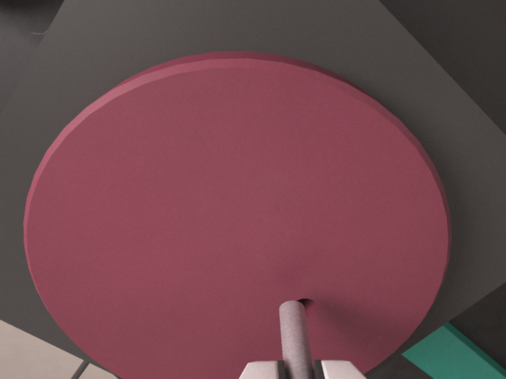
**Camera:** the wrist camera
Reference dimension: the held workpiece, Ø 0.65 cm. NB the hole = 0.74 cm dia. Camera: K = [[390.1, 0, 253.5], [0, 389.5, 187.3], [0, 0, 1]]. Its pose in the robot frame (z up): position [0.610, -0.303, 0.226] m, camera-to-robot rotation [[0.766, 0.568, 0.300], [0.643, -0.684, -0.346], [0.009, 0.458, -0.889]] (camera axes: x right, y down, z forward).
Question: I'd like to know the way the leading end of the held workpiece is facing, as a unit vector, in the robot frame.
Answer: [-0.06, 0.07, -1.00]

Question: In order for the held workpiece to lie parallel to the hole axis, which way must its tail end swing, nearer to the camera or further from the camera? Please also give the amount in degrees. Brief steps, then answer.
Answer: If it were straight, the held workpiece would be seen about 45° from end-on
It's seen about 50° from end-on
Its tail end leans 50 - 45 = 5° further from the camera, so its leading end points nearer to the camera
So: 5° nearer

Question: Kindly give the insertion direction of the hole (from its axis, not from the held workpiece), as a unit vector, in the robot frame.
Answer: [0.00, 0.00, -1.00]

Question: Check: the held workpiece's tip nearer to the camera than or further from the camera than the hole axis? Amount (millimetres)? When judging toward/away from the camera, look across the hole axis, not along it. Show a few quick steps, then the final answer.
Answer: Leading end at (291, 309), hole at (304, 308)
Gap along the axis ≈ 7.7 mm
Pushed straight in, it lands at (289, 288)
Its miss has a component of 21.5 px nearer to the camera
Scale that way ≈ 2.71 px/mm
Offset = 21.5 / 2.71 = 7.9 mm
So: 7.9 mm nearer

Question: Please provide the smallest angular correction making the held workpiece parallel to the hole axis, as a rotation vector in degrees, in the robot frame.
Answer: [-4, -3, 0]
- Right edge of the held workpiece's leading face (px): (304, 307)
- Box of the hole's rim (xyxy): [291, 298, 317, 317]
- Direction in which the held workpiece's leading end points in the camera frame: [-0.01, -0.54, 0.84]
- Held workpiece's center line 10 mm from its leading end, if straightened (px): (295, 340)
